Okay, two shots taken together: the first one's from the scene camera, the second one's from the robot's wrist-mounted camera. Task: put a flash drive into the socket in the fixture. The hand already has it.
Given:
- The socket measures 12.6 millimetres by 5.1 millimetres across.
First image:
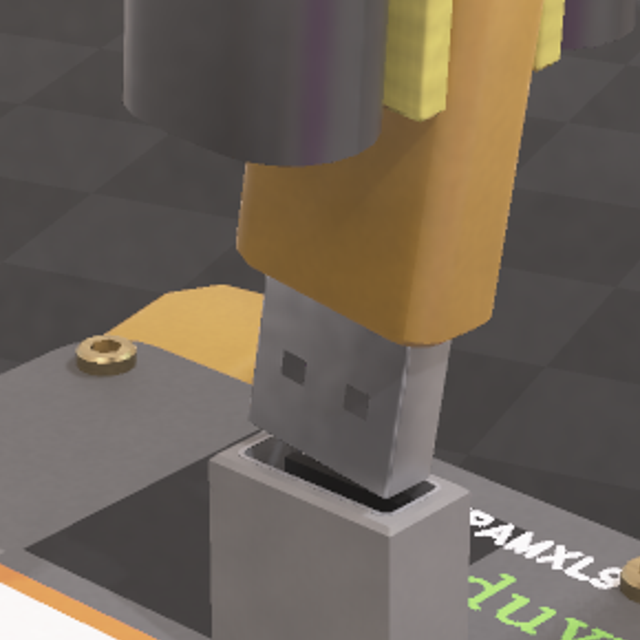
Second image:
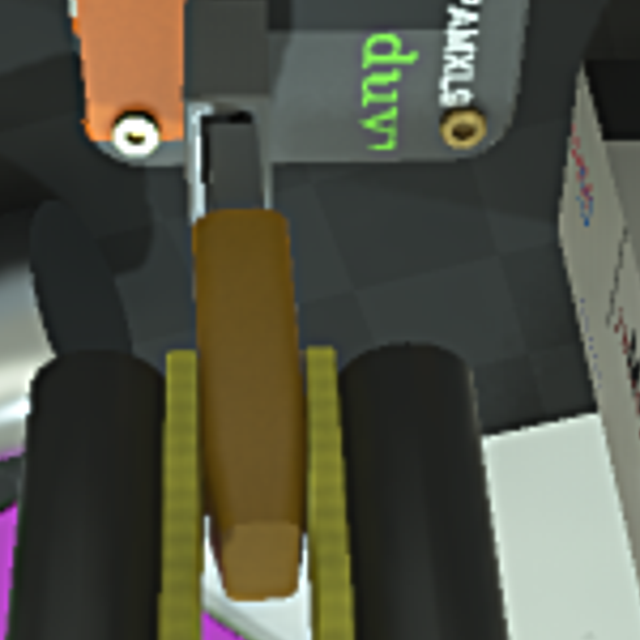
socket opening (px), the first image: [338, 470]
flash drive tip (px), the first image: [337, 451]
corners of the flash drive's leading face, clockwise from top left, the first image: [245, 422], [291, 401], [431, 479], [385, 502]
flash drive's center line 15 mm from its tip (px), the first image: [367, 244]
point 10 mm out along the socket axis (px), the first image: [338, 328]
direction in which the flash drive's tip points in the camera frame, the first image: [-0.10, 0.88, 0.46]
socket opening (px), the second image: [228, 165]
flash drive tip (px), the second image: [233, 167]
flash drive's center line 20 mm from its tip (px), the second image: [245, 340]
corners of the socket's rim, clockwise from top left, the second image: [198, 112], [254, 111], [256, 216], [203, 217]
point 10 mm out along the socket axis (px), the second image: [228, 238]
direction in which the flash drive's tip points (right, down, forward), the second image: [-0.07, -0.79, 0.61]
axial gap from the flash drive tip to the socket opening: 1.0 mm
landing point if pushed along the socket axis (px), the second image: [233, 161]
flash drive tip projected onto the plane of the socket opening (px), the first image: [337, 464]
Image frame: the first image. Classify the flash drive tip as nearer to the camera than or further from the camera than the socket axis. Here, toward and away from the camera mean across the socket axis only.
further
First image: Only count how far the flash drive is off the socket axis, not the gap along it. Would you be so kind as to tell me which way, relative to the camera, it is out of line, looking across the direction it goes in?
Away from the camera
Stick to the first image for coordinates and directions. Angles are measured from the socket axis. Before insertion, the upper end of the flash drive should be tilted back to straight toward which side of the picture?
Left
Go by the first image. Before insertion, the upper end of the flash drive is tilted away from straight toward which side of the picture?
Right
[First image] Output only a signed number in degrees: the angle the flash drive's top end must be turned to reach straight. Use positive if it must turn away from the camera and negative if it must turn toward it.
3.1
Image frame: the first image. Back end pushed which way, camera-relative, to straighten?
Away from the camera.
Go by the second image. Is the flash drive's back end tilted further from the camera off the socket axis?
yes
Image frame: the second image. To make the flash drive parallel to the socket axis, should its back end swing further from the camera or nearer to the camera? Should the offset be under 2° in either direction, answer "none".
nearer
